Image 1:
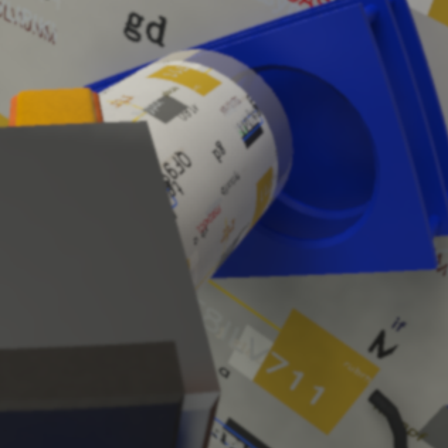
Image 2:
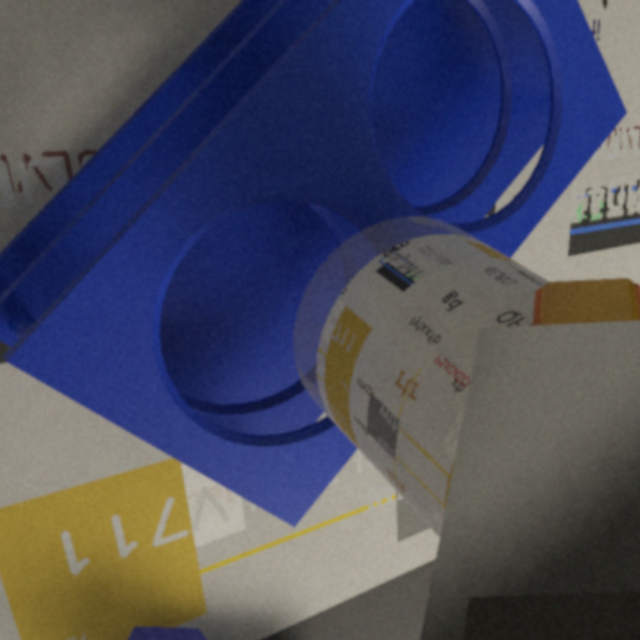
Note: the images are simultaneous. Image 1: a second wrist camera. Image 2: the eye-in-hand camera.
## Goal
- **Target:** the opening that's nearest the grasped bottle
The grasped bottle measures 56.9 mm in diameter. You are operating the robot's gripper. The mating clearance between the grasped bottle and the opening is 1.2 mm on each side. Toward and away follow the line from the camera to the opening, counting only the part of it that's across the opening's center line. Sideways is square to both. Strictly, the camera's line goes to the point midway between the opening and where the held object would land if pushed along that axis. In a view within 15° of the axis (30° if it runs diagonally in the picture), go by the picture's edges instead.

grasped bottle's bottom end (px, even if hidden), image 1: [209, 135]
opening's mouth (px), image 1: [287, 160]
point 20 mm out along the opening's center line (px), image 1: [257, 187]
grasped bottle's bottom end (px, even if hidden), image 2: [400, 325]
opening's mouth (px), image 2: [291, 326]
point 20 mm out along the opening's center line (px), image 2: [333, 353]
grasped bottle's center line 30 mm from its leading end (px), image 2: [462, 375]
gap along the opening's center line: 11 mm
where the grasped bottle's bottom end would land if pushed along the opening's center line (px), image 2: [376, 312]
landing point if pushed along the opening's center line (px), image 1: [227, 123]
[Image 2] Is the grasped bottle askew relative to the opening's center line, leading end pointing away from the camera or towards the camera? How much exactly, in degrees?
away, 2°
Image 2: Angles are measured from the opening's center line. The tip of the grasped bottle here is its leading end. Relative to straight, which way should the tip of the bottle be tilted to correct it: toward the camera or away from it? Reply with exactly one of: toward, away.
toward
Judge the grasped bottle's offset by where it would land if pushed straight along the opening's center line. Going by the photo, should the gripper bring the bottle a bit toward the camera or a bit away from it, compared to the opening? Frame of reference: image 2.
A bit toward the camera, 19 mm.
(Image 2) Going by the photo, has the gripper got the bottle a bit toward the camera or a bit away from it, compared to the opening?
A bit away from the camera, 19 mm.
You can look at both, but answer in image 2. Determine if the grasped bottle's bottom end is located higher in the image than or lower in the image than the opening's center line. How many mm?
higher, 14 mm
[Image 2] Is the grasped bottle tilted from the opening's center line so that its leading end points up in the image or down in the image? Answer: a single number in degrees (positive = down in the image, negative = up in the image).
-7
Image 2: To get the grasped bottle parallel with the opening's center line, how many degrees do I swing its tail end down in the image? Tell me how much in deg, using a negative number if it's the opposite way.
-7
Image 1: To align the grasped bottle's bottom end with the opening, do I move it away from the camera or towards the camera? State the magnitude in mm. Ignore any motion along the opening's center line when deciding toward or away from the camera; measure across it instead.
towards, 10 mm
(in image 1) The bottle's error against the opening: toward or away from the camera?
Away
